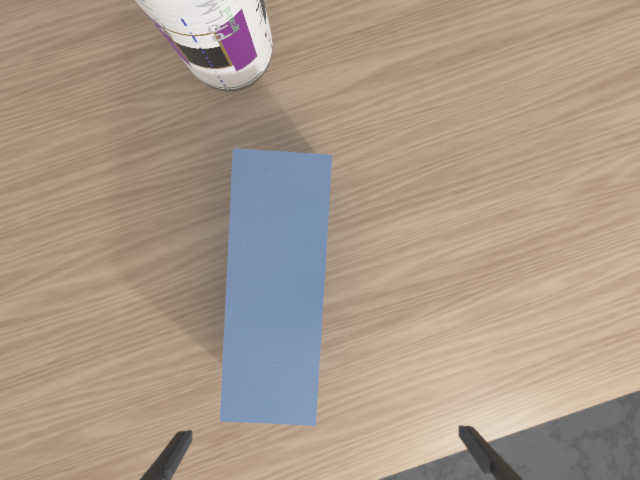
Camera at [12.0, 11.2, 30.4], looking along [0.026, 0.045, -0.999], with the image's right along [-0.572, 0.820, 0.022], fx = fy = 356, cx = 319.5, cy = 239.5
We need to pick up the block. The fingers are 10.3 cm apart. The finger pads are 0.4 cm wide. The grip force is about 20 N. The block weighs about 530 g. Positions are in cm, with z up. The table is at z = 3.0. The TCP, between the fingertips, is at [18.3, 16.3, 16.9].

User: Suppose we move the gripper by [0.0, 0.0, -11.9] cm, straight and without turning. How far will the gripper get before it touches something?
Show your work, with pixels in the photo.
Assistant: Path of the gripper's tip: [326, 432] to [319, 335]
Height above the table: 13.9 cm to 2.0 cm
After 7.9 cm, a finger hits the block at [233, 360].
Answer: About 7.9 cm

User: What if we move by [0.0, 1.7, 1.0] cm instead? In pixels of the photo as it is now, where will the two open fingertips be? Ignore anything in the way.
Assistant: [222, 476] and [505, 470]

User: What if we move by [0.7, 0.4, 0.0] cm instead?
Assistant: [191, 455] and [455, 449]
